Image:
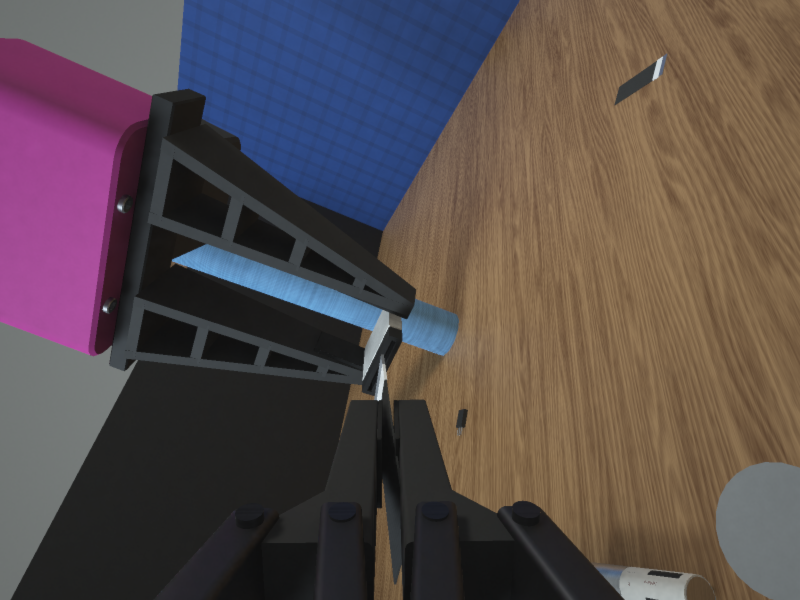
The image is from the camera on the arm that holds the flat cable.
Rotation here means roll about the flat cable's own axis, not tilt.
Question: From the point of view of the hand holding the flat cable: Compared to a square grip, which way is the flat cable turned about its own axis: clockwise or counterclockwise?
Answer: Clockwise
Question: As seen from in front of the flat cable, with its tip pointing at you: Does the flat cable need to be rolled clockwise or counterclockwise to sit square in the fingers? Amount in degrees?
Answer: Clockwise, 7 degrees
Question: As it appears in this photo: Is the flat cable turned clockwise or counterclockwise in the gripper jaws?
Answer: Clockwise
